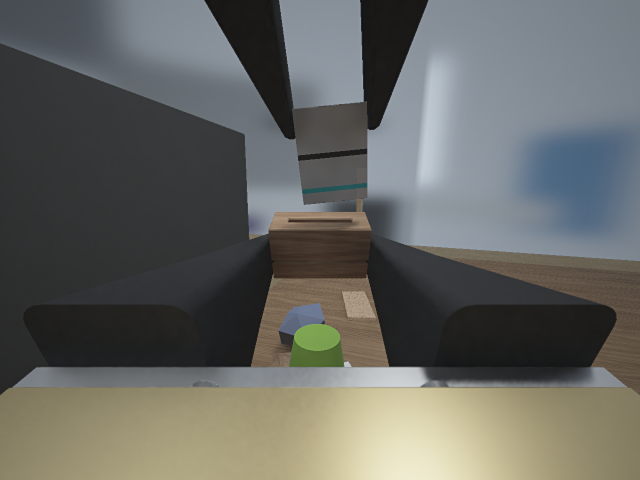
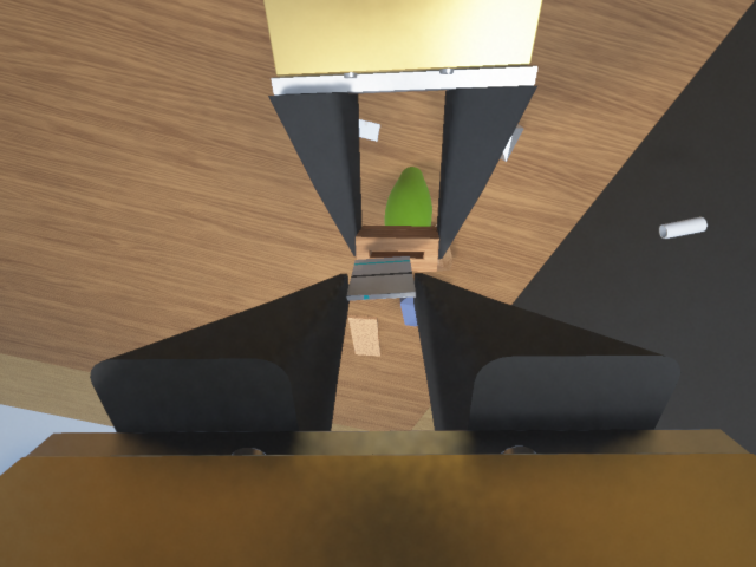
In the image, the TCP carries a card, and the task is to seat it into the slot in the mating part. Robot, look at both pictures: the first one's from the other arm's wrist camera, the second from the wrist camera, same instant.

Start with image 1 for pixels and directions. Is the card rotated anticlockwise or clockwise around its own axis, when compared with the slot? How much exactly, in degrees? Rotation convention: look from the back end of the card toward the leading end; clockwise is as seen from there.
4° anticlockwise
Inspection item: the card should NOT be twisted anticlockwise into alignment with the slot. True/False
True
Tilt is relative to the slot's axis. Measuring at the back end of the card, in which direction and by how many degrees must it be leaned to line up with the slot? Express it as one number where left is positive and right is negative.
-5°
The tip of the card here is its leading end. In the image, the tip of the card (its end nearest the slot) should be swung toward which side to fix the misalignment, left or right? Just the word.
left
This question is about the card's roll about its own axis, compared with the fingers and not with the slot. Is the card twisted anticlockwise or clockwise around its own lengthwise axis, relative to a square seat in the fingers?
anticlockwise
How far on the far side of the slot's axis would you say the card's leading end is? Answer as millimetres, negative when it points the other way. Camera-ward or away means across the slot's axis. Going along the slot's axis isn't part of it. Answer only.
-0.2
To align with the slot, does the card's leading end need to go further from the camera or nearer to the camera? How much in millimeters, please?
0.2 mm further
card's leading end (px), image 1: (335, 200)
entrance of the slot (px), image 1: (320, 220)
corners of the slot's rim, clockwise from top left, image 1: (288, 218), (351, 218), (352, 221), (287, 221)
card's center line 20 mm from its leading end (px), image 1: (331, 144)
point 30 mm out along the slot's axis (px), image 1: (320, 139)
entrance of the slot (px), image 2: (396, 254)
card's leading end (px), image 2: (382, 259)
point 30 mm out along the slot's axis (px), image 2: (391, 281)
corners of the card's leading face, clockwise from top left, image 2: (355, 259), (409, 255), (409, 260), (355, 263)
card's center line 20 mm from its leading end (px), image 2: (381, 280)
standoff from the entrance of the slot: 8.2 mm
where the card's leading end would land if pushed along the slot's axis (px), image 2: (384, 253)
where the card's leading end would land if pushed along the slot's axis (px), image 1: (334, 220)
